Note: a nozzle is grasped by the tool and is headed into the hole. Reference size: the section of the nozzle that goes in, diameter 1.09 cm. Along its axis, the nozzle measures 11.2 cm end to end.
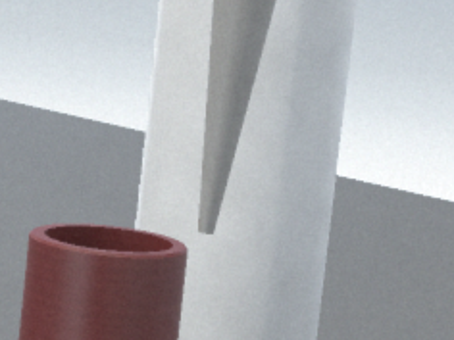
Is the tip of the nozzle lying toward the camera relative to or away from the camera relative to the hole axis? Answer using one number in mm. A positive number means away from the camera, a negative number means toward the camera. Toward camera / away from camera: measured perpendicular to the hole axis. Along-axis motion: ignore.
-14.1
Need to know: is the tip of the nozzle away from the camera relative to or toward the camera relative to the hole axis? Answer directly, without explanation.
toward
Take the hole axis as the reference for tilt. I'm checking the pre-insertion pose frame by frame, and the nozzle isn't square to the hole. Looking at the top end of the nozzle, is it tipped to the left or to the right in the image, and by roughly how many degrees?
To the right, about 3°
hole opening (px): (109, 238)
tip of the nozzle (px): (205, 232)
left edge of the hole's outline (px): (44, 231)
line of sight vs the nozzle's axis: 80°
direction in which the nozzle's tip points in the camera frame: [-0.16, 0.98, 0.15]
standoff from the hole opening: 4.8 mm
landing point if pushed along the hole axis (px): (201, 267)
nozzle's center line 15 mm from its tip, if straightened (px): (217, 123)
